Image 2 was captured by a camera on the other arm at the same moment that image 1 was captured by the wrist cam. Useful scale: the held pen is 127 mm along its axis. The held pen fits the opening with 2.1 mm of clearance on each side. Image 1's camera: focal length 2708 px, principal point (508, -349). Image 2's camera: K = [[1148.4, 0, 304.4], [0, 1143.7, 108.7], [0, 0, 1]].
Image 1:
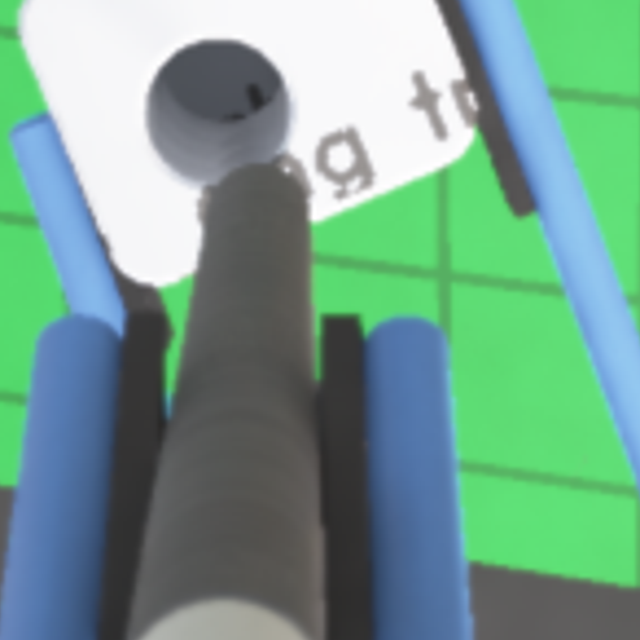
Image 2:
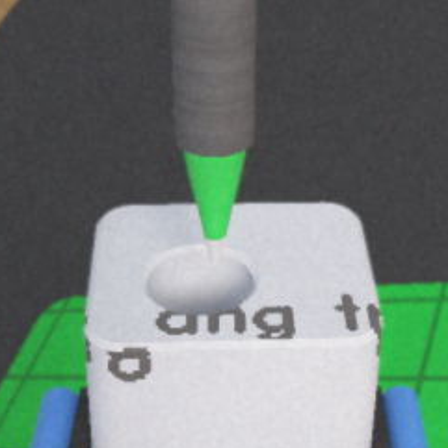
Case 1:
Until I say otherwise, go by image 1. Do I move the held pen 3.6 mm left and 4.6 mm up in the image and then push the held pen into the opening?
Yes. It's already straight, so go ahead.

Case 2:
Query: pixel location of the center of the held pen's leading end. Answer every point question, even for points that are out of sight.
(261, 180)

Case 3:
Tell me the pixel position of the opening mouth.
(217, 111)

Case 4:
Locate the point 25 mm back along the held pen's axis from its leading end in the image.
(256, 240)

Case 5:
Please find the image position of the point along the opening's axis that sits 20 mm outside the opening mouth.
(212, 150)

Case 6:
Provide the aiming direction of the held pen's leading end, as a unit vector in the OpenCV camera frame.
[-0.08, 0.02, 1.00]

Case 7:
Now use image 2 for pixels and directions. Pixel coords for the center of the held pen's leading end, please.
(215, 264)

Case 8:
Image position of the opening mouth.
(200, 278)

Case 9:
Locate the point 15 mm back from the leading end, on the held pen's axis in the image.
(214, 144)

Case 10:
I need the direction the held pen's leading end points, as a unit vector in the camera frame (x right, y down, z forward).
[-0.03, 0.88, 0.48]

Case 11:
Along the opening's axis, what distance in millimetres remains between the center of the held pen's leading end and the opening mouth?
6.1 mm

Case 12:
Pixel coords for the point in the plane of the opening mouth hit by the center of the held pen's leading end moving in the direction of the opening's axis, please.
(215, 309)

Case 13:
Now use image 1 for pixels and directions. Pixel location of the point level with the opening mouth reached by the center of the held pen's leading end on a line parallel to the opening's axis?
(261, 167)

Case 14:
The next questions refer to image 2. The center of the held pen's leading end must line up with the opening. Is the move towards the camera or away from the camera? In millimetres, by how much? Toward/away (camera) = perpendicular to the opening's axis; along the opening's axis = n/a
5.6 mm away

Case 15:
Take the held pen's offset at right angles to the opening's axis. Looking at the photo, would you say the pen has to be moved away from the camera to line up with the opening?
Yes
